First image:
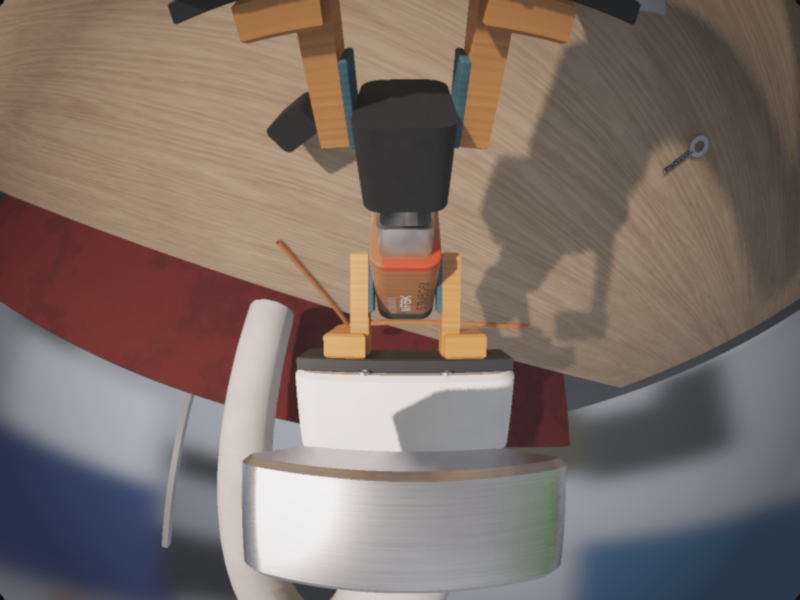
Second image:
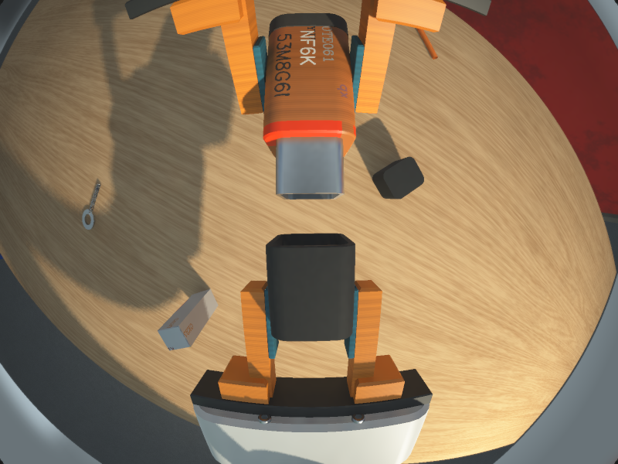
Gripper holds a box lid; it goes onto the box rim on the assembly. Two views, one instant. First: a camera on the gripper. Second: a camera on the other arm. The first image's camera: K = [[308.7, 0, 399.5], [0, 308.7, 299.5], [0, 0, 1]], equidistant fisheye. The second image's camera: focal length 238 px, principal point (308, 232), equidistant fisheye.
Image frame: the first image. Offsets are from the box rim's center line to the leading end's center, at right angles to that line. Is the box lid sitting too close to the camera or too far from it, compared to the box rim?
Too close
